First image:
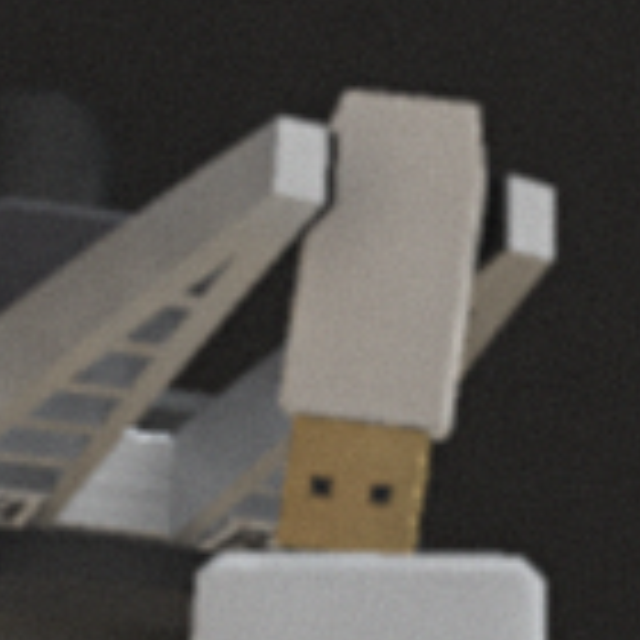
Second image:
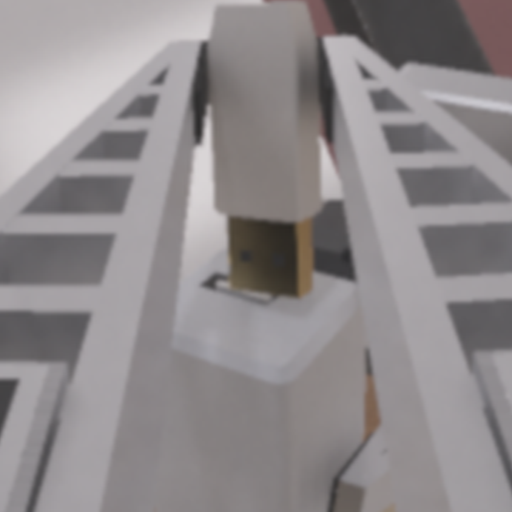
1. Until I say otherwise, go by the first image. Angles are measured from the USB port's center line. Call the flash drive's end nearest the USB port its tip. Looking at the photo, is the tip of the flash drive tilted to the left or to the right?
To the left.

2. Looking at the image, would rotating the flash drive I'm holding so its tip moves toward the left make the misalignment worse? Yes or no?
Yes

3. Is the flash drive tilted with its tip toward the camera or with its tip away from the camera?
It's tilted 13° with its tip away from the camera.

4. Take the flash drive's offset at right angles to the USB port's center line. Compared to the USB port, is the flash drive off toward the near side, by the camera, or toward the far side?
Toward the far side, 2.9 mm.

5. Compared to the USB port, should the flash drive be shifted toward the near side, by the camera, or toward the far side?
Toward the near side, 2.9 mm.

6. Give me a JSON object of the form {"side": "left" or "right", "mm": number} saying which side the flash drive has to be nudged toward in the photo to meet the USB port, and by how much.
{"side": "right", "mm": 6.5}

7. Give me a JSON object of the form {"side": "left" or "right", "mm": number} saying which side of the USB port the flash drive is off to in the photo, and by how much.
{"side": "left", "mm": 6.5}
